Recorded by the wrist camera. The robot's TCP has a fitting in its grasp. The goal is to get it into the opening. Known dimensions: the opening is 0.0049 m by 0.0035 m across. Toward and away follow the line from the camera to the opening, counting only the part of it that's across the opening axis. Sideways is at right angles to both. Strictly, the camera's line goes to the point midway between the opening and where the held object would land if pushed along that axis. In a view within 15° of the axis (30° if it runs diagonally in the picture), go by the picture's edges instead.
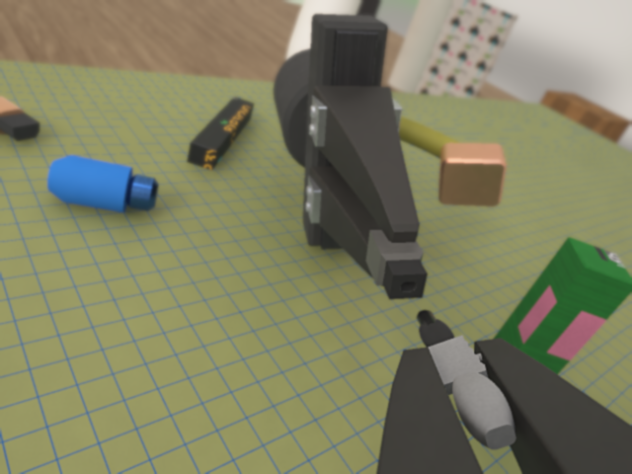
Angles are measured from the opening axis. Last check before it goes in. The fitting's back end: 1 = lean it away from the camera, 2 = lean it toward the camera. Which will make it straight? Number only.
1
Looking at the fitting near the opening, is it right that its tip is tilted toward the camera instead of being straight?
No
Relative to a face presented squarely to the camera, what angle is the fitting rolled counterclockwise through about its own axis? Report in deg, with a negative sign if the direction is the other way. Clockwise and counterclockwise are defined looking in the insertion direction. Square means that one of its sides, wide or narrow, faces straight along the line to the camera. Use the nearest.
-13
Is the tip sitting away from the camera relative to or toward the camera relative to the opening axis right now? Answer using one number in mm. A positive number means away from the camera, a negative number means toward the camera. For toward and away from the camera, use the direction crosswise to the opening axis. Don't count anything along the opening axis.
1
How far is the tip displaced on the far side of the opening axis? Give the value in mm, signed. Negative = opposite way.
1
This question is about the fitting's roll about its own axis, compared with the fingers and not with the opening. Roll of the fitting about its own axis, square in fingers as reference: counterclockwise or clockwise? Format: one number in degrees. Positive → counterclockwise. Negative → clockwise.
11
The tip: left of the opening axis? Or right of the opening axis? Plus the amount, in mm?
0 mm
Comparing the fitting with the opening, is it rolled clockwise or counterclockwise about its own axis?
counterclockwise
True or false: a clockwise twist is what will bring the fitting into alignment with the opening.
True
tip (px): (422, 313)
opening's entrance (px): (408, 286)
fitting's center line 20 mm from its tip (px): (447, 352)
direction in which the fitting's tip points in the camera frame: [-0.07, -0.31, 0.95]
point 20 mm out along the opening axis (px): (432, 334)
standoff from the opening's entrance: 11 mm
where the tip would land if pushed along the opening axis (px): (410, 289)
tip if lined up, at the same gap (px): (420, 310)
